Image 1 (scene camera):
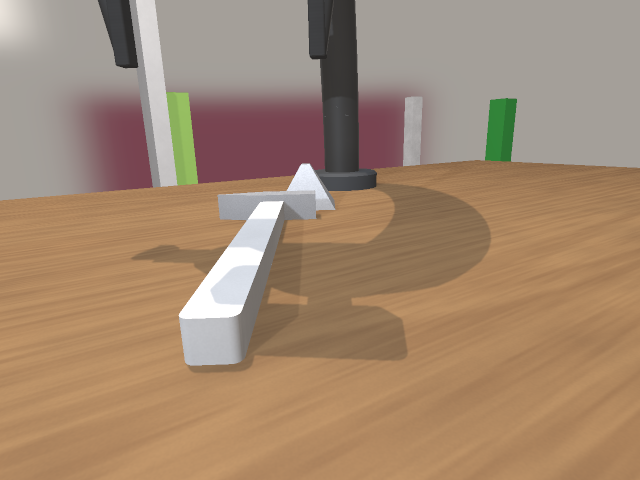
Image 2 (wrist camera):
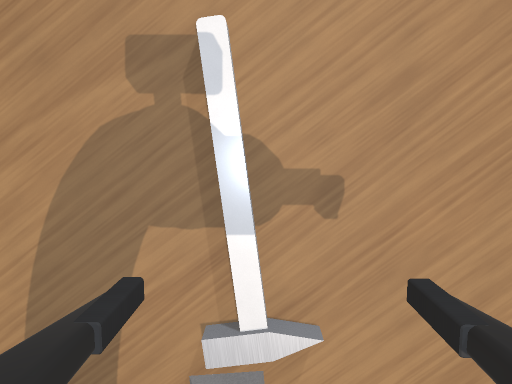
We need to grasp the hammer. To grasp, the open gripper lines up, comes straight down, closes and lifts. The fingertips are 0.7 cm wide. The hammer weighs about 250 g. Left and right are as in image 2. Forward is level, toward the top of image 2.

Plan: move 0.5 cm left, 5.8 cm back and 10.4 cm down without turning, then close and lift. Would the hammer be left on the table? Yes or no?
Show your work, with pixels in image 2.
Open fingertips: (186, 313) and (337, 314)
Their height above the table: 0.5 cm
Way in: clear.
The fingers overlap it by 1.0 cm from their tips.
Width at the pads: 1.8 cm
Once gripped, the pads press on it about 5° from head-on.
Weight: about 250 g
Center of mass: (249, 318), 0.2 cm horizontally from the middle of where it's gripped
The pads can hold that.
Answer: No
